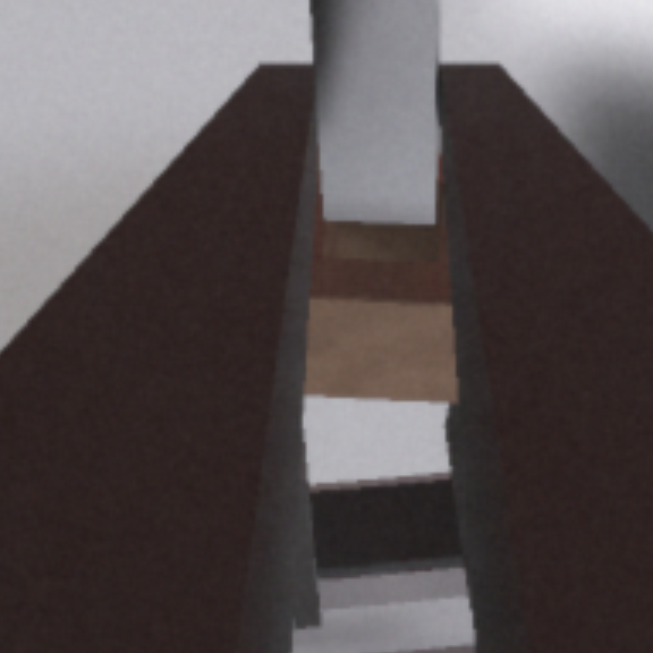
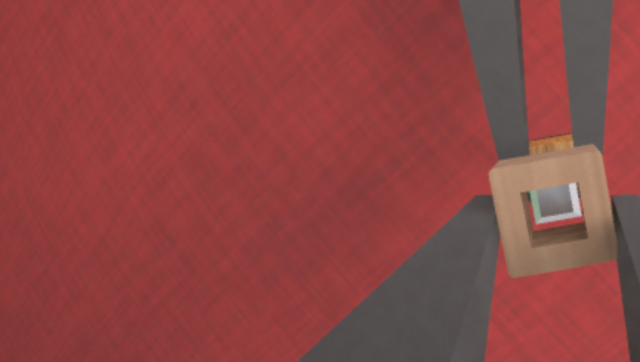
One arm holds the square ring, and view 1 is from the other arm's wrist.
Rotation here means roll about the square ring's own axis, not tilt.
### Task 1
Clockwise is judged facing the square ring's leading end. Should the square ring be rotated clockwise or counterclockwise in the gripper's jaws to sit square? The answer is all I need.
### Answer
counterclockwise

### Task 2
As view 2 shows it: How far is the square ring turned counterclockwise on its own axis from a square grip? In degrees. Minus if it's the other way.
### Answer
10
